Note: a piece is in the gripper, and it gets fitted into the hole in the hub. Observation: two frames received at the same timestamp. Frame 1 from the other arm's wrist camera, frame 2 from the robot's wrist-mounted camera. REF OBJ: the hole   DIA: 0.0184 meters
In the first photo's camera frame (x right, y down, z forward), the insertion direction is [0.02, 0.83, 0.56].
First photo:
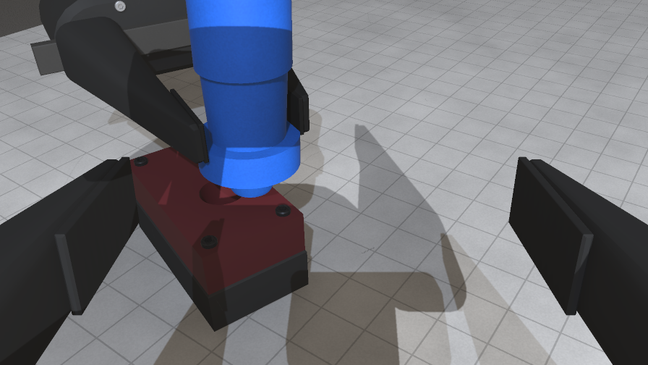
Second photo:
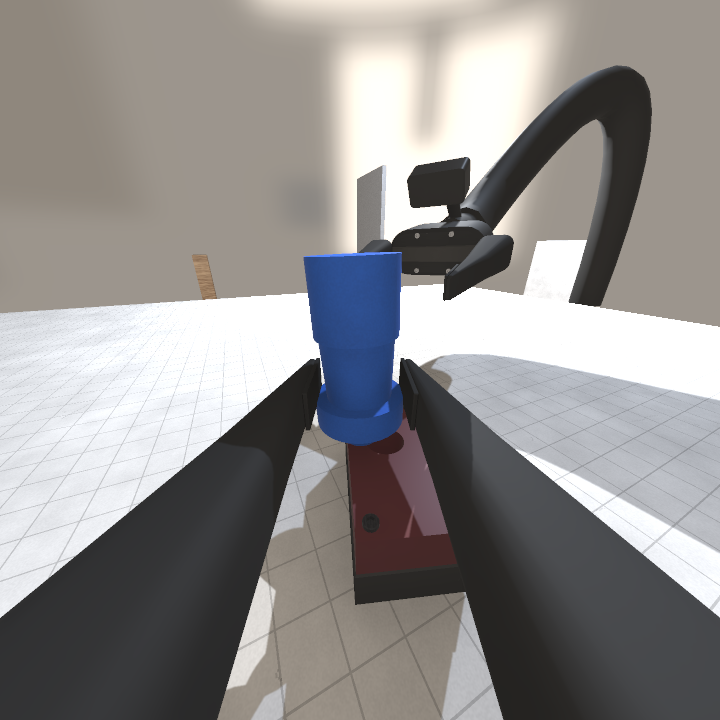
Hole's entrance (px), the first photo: [222, 191]
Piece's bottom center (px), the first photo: [251, 186]
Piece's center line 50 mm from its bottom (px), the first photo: [243, 67]
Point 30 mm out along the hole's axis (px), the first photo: [212, 124]
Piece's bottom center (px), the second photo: [361, 434]
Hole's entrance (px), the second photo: [384, 440]
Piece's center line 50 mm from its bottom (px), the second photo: [356, 336]
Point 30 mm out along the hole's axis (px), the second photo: [387, 385]
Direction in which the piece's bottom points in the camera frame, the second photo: [0.04, 0.90, 0.43]
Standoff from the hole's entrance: 0 mm
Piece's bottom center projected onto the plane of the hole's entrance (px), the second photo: [361, 435]
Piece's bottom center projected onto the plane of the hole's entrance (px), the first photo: [251, 187]
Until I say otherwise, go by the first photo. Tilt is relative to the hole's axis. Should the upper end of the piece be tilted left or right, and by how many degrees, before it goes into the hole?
Left, 2 degrees
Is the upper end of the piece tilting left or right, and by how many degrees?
Right, 2 degrees
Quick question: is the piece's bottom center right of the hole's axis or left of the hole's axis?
Right
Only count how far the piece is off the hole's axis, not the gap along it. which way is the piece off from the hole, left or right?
right
